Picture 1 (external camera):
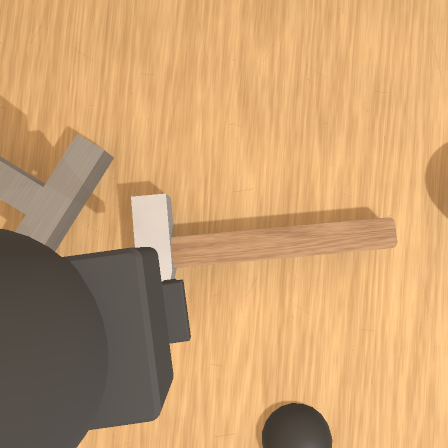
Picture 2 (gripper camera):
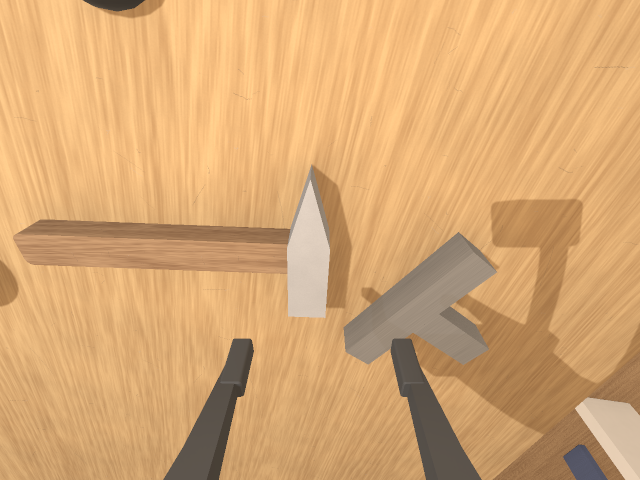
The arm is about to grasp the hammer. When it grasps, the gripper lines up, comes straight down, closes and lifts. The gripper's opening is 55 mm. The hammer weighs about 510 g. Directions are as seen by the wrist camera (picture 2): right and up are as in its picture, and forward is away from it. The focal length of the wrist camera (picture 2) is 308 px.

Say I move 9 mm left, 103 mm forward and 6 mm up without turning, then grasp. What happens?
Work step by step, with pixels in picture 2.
Open fingertips: [271, 288] and [346, 288]
Their height above the table: 14 mm
Way in: clear.
The fingers overlap it by 13 mm from their tips.
Width at the pads: 26 mm
Once gripped, the pads press on it head-on.
Weight: about 510 g
Center of mass: [294, 257], 28 mm horizontally from the middle of where it's gripped
The pads can hold that.
Answer: It's held firmly, and lifts cleanly.

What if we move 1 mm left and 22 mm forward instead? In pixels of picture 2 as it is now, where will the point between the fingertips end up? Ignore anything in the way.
[319, 328]

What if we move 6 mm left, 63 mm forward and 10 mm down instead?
[311, 325]

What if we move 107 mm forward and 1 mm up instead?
[321, 294]

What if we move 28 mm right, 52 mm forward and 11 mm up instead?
[370, 294]

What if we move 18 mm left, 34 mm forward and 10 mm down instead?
[285, 341]

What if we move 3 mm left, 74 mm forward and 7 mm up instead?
[315, 294]

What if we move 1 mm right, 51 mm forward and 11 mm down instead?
[324, 334]
